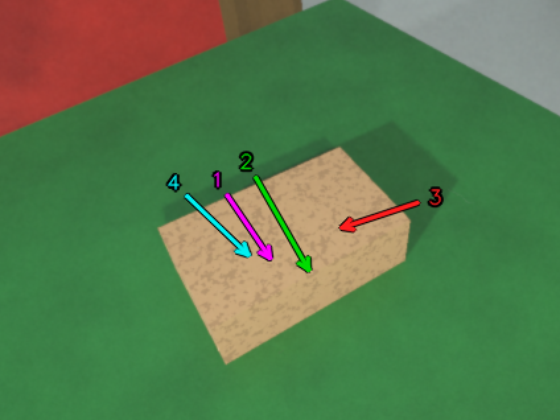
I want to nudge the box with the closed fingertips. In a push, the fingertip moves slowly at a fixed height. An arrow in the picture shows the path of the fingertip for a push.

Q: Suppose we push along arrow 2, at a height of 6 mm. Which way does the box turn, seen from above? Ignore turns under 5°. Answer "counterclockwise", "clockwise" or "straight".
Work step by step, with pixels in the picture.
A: The push goes from [255, 177] to [308, 269].
In the picture, it goes mostly down.
The center of mass is at [288, 245]. Projected to the push's height, it's at [290, 258].
The push's line passes right of the center of mass.
Pushing down, right of the center of mass, turns it clockwise.
Answer: clockwise
